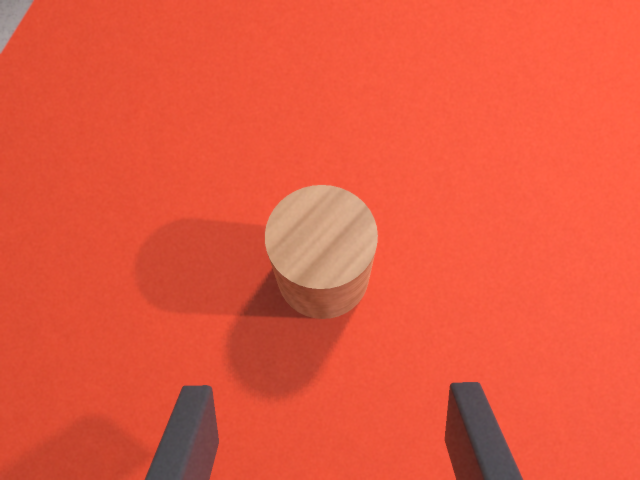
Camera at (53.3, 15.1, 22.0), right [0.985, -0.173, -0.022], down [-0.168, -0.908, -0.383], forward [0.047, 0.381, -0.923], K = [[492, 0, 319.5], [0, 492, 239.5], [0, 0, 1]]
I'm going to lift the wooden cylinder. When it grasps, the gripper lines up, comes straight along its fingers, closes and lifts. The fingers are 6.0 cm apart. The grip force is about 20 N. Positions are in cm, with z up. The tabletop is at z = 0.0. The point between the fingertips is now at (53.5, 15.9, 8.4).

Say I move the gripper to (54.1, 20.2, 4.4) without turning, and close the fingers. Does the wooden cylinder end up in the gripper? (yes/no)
no

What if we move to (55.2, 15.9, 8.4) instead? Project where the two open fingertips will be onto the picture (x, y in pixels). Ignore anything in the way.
(282, 402) and (511, 399)

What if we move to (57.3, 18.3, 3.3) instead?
(340, 337) and (499, 335)
